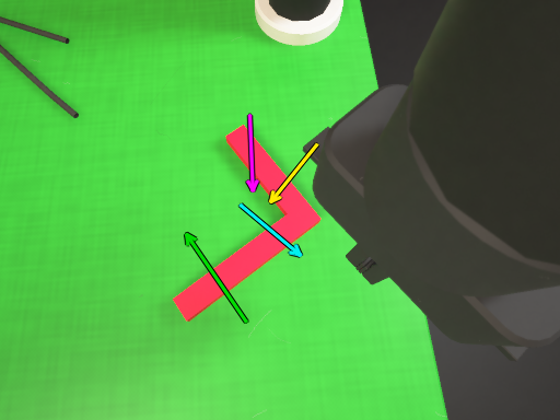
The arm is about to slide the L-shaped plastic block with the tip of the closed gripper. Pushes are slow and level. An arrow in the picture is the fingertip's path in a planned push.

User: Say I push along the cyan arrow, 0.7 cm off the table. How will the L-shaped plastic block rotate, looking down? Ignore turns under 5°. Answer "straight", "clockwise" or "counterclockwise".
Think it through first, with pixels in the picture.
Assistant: The push goes from [240, 205] to [299, 254].
In the picture, it goes mostly right.
The center of mass is at [255, 221].
The push's line passes through the center of mass.
Pushing right, through the center of mass, slides it with almost no turn.
Answer: straight
